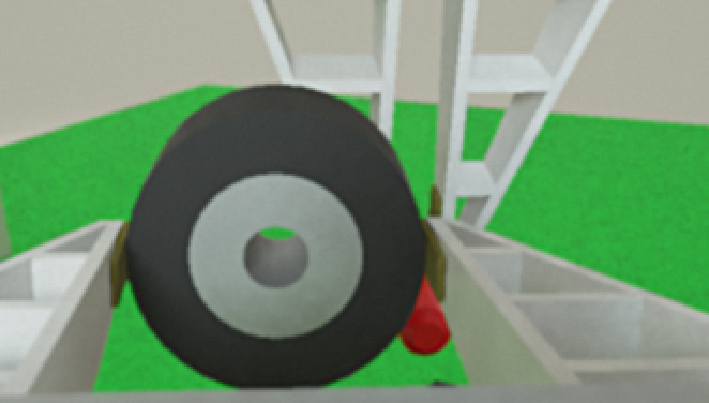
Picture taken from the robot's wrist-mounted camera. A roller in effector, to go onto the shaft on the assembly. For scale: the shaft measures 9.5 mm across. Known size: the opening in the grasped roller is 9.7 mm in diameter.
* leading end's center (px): (278, 212)
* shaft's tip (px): (427, 336)
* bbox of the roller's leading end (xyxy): [147, 83, 410, 333]
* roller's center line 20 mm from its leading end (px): (276, 254)
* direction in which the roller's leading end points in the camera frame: [0.00, -0.25, 0.97]
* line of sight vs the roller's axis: 18 degrees
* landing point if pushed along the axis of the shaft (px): (278, 208)
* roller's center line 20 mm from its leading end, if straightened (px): (282, 254)

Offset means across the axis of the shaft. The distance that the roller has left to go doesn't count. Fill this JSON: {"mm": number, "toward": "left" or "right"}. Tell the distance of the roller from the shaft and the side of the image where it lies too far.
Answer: {"mm": 18.9, "toward": "left"}

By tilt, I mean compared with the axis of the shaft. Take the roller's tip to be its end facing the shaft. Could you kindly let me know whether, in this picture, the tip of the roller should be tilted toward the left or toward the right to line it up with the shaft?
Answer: The tip should be tilted toward the left.

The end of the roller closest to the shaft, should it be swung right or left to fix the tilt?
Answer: It should be swung left.

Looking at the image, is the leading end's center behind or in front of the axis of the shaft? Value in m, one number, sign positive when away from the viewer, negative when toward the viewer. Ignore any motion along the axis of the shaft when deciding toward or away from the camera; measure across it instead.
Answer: -0.0300
